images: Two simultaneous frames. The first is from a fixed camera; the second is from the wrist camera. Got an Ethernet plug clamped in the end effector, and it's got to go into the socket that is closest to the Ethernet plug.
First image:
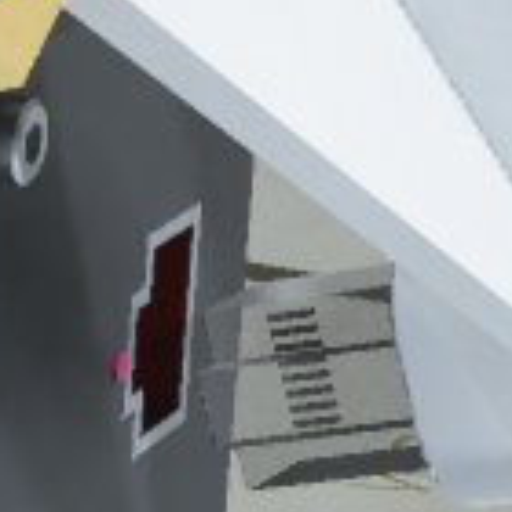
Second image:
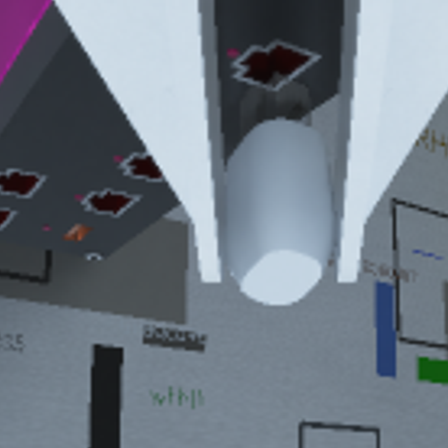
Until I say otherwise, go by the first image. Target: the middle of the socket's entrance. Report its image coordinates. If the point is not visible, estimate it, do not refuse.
(166, 330)
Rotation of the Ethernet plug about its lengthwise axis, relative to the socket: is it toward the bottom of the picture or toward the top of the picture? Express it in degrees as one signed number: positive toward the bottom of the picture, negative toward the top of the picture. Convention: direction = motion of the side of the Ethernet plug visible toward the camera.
2
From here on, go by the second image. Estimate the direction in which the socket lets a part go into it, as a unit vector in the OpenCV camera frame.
[0.00, -0.97, 0.24]
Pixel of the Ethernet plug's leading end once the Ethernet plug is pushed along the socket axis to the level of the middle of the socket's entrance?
(274, 77)
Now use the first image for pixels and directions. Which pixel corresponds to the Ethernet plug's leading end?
(248, 387)
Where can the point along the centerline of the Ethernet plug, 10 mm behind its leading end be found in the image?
(385, 369)
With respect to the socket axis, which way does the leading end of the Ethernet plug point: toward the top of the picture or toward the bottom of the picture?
down
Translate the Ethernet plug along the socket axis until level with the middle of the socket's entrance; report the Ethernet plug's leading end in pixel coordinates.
(173, 374)
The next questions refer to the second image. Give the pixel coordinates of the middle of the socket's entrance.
(275, 66)
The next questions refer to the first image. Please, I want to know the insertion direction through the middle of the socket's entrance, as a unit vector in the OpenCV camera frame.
[-0.92, -0.19, 0.34]
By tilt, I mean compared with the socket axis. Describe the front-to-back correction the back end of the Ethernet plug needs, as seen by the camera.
Leaning away from the camera
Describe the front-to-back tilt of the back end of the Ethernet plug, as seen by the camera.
Leaning toward the camera
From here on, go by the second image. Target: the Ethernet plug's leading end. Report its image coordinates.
(274, 102)
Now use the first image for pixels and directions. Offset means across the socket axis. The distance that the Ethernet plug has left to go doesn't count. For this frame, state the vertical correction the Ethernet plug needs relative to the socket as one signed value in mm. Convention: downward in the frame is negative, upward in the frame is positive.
+3 mm
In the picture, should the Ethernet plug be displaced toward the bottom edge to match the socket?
No
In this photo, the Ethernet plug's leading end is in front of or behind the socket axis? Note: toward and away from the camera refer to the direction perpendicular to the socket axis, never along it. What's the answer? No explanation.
behind
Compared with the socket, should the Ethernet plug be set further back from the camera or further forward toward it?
Further forward
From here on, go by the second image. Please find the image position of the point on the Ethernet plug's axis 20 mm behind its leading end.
(277, 180)
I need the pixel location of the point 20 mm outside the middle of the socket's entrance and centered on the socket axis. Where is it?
(275, 169)
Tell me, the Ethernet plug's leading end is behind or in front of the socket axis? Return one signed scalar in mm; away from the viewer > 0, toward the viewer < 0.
4
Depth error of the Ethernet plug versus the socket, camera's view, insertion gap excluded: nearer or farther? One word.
farther
